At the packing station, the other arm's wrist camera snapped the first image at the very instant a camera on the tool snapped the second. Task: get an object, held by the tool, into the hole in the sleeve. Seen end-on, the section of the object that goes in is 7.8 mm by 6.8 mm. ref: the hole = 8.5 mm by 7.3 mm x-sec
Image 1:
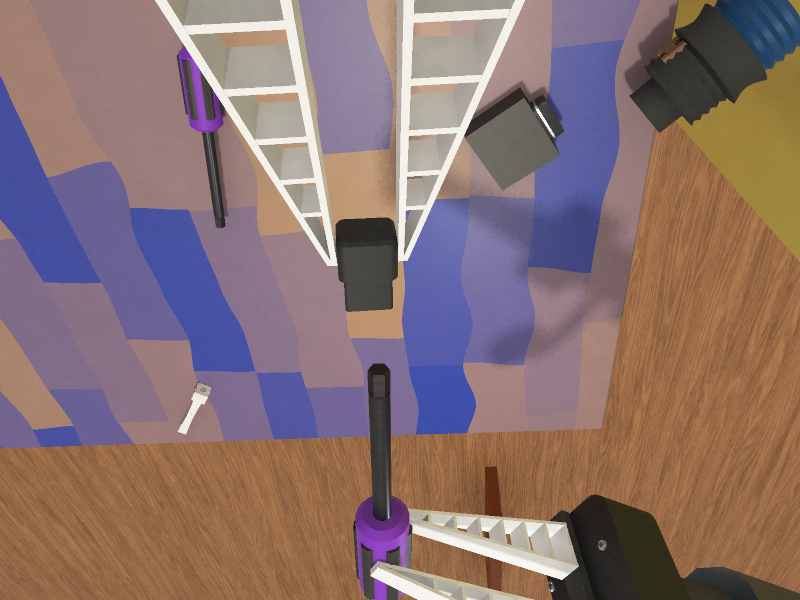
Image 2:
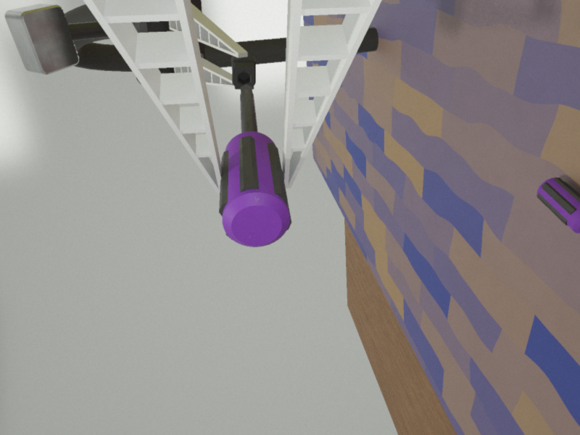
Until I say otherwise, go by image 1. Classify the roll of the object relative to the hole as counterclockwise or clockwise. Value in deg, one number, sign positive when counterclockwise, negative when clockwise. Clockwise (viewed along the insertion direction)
4
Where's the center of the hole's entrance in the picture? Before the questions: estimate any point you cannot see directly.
(368, 298)
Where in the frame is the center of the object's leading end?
(378, 369)
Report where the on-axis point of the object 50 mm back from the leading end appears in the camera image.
(381, 465)
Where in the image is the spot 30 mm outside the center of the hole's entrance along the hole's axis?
(370, 371)
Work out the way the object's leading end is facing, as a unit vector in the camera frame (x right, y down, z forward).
[0.00, -0.82, -0.58]
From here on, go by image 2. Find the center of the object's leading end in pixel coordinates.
(246, 90)
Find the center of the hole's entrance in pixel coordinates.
(244, 78)
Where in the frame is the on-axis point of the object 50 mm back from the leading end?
(249, 124)
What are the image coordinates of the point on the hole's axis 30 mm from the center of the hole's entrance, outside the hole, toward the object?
(245, 94)
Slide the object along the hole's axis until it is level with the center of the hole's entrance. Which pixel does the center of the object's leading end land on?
(245, 74)
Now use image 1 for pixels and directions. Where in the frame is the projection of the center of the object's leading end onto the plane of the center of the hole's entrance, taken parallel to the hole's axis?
(377, 296)
